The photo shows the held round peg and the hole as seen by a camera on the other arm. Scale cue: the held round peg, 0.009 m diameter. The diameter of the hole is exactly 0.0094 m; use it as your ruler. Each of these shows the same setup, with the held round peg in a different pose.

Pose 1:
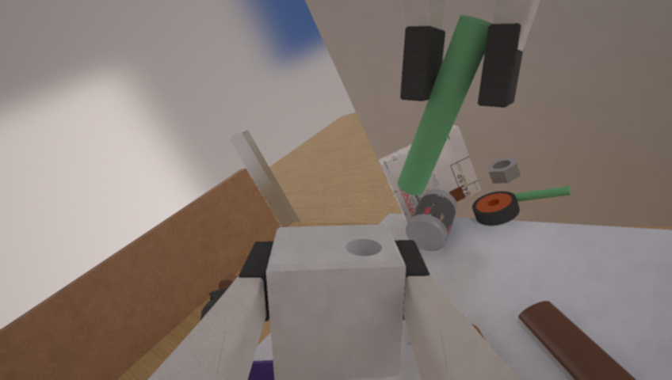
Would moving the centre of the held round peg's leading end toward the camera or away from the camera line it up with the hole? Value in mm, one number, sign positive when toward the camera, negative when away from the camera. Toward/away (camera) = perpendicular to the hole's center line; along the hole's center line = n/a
29
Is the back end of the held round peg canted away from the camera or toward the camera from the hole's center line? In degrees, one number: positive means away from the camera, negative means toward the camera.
-16
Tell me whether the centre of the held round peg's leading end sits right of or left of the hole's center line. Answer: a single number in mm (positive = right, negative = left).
13
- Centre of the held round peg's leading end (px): [410, 186]
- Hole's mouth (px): [363, 247]
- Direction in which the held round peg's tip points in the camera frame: [-0.21, 0.80, 0.57]

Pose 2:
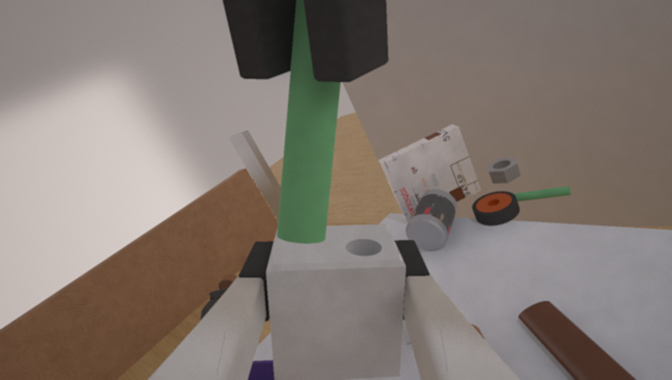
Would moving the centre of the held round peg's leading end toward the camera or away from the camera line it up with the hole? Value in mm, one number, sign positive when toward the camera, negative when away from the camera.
-23
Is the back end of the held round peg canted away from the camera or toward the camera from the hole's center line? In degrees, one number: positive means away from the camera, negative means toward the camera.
12
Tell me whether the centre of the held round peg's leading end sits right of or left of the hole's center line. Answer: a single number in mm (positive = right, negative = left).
-13
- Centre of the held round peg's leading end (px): [301, 236]
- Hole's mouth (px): [363, 247]
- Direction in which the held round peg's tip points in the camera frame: [-0.10, 0.99, 0.10]

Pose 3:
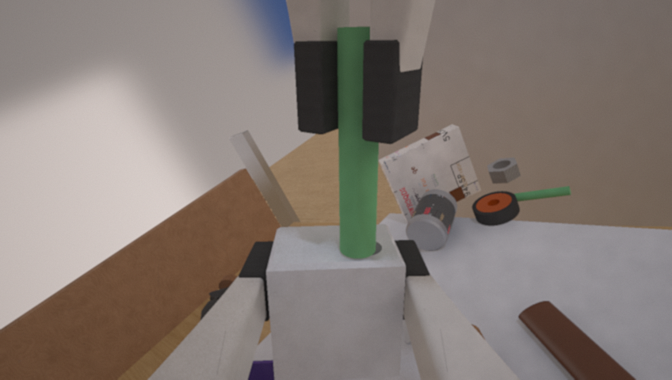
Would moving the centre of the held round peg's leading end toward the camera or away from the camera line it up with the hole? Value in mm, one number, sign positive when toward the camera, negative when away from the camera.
-2
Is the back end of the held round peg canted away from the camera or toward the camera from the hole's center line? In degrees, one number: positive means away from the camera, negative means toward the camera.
-4
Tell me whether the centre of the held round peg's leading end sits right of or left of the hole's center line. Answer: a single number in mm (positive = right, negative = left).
-2
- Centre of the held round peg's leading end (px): [357, 248]
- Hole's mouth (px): [363, 247]
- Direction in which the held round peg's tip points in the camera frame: [0.01, 0.93, 0.37]

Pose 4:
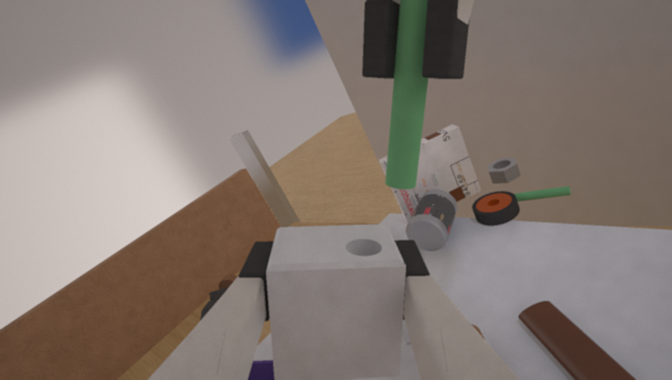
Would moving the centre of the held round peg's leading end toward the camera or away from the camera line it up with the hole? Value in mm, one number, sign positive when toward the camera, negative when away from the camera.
19
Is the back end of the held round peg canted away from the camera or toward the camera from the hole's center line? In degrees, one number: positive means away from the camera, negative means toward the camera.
-2
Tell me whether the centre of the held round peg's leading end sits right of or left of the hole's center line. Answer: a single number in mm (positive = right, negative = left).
9
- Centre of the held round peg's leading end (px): [400, 183]
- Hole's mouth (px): [363, 247]
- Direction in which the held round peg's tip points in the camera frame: [-0.04, 0.94, 0.35]

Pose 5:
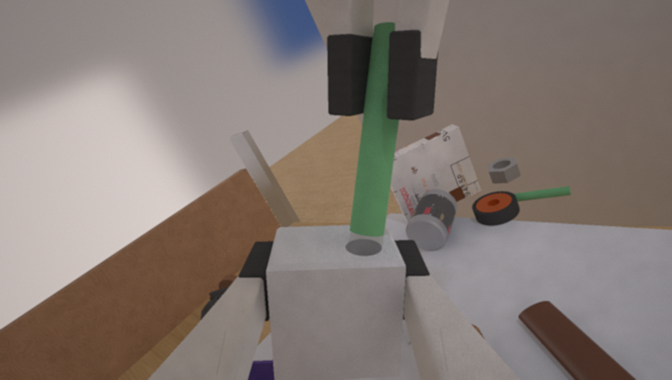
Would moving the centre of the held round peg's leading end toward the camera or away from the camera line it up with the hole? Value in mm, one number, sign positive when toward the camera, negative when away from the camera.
1
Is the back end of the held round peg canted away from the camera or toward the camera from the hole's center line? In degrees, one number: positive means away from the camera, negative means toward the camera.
12
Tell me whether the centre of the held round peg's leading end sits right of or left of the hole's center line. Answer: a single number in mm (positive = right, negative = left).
1
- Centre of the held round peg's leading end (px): [366, 232]
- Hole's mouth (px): [363, 247]
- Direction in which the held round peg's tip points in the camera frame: [-0.12, 0.99, 0.10]

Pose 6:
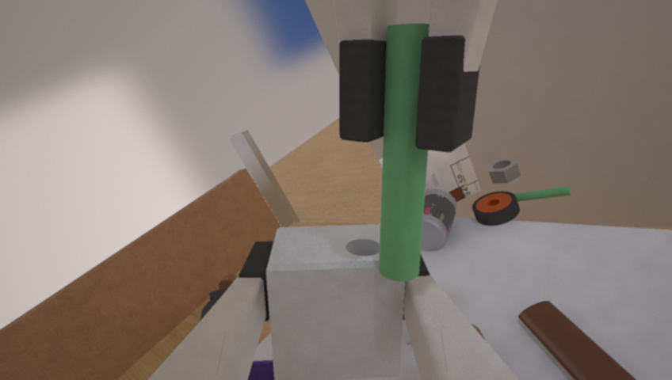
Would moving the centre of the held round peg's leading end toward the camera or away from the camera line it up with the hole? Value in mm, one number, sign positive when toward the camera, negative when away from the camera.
-11
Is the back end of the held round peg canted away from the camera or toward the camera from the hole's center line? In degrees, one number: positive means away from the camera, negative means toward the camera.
0
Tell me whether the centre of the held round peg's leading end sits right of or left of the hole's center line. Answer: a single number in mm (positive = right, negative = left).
9
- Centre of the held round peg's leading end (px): [398, 270]
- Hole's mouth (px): [363, 247]
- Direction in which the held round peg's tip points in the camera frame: [0.00, 0.95, 0.31]

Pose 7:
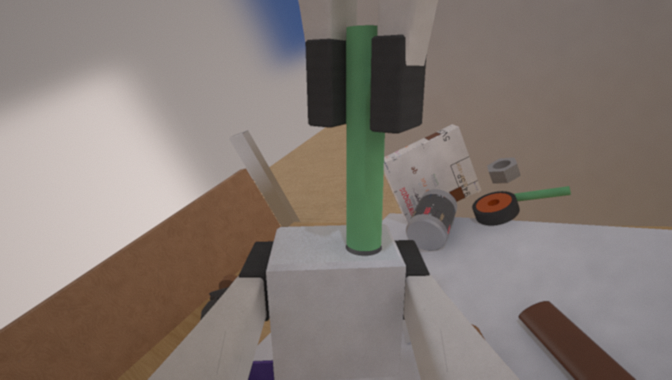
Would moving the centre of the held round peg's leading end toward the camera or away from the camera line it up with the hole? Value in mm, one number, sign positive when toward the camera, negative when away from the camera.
0
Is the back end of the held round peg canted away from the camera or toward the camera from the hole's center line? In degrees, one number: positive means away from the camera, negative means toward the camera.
0
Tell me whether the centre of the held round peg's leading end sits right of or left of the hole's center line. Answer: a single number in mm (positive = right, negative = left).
0
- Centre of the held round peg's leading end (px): [363, 242]
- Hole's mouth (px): [363, 247]
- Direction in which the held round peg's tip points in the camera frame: [0.00, 0.95, 0.31]

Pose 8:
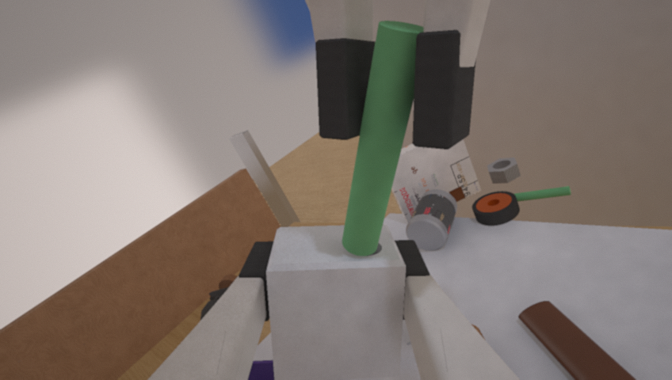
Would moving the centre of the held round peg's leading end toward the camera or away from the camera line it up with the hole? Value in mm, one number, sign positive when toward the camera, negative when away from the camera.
-2
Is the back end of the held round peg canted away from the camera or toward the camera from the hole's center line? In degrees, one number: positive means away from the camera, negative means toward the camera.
-16
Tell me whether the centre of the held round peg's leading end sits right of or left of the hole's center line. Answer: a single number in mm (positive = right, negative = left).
-1
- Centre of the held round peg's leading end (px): [359, 243]
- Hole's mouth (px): [363, 247]
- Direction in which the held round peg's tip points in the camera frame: [-0.12, 0.82, 0.56]
